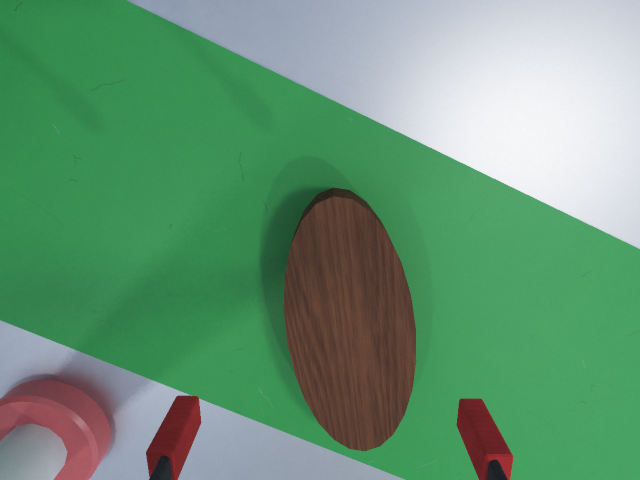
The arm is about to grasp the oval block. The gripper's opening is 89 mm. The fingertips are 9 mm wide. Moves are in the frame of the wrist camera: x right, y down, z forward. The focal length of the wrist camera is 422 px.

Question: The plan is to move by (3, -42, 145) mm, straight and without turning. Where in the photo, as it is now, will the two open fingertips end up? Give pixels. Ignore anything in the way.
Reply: (264, 264) and (393, 265)

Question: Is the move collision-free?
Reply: No
